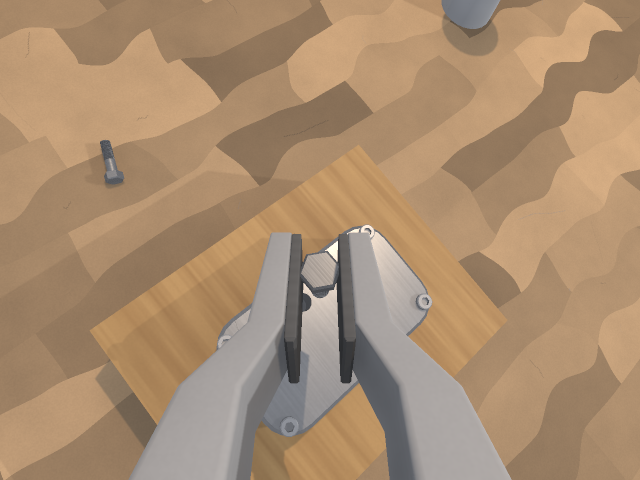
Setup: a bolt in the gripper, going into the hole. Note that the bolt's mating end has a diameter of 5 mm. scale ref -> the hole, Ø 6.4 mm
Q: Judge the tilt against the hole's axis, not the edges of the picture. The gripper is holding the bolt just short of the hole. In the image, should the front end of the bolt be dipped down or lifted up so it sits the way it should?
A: up
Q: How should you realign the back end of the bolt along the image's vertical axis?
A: Tilt it down
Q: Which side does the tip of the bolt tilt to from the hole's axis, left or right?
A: Right
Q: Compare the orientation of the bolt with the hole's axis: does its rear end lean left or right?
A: Left
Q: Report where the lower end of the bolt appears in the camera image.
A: (320, 289)
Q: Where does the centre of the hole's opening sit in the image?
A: (302, 302)
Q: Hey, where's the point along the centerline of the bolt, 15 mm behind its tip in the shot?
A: (320, 277)
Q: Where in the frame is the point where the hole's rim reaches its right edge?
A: (311, 302)
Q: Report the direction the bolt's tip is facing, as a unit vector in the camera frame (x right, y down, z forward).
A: [0.00, 0.30, 0.95]
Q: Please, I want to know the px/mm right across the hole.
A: 2.9
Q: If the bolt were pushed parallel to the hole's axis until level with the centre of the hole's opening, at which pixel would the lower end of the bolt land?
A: (302, 302)
